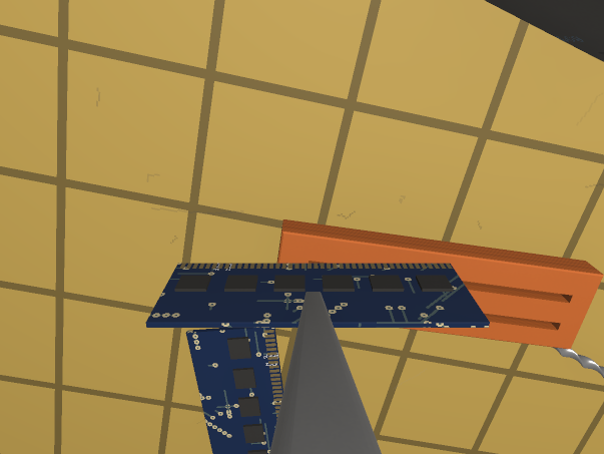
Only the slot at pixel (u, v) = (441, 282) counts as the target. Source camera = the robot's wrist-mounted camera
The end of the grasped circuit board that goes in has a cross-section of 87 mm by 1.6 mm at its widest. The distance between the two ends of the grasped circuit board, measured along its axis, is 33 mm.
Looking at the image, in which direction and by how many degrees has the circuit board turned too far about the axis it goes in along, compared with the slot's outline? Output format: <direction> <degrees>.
counterclockwise 8
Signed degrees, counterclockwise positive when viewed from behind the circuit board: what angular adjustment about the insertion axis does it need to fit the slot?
-8
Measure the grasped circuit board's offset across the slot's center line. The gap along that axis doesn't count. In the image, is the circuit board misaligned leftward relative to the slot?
Yes
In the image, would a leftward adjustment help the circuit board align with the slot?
No
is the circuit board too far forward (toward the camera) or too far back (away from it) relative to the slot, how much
too far forward, 20.1 mm
